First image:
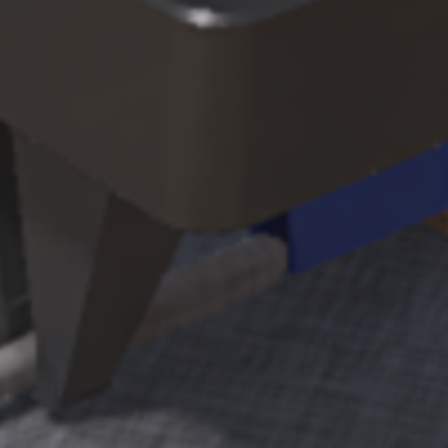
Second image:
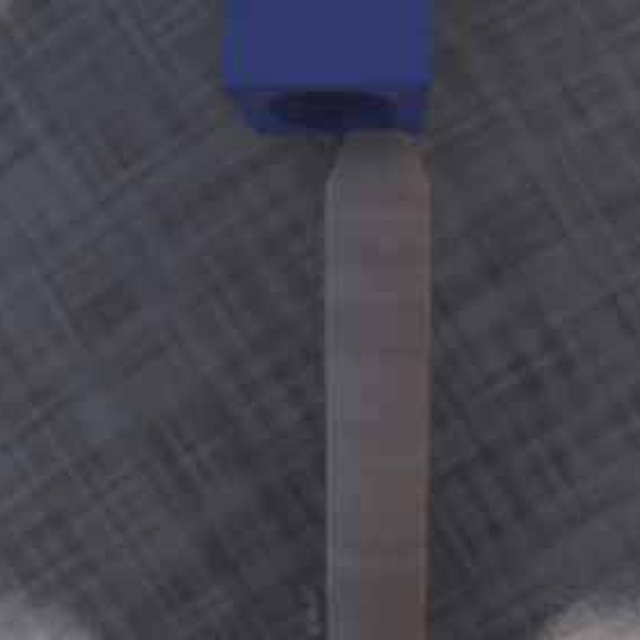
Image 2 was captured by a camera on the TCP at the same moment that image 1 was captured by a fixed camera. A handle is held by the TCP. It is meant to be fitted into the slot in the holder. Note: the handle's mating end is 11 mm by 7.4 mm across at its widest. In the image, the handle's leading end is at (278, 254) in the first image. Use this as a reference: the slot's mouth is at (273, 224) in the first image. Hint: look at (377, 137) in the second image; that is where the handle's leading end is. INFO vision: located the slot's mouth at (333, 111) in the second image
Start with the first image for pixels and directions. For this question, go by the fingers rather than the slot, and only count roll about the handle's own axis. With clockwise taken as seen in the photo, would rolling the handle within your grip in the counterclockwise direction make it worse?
No
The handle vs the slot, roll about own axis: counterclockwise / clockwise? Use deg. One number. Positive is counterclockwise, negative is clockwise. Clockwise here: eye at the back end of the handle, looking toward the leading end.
-3.1
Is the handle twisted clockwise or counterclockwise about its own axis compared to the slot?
Clockwise
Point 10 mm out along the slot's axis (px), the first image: (232, 241)
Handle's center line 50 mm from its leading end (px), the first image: (69, 344)
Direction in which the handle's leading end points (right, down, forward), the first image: [0.79, -0.33, 0.52]
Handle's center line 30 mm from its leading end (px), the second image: (375, 533)
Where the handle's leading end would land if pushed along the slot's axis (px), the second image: (377, 125)
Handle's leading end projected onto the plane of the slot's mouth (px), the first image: (282, 252)
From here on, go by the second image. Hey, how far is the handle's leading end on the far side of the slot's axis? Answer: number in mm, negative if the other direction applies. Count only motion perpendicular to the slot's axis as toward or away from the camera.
4.6
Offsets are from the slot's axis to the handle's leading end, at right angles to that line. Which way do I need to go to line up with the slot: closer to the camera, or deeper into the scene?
Closer to the camera.
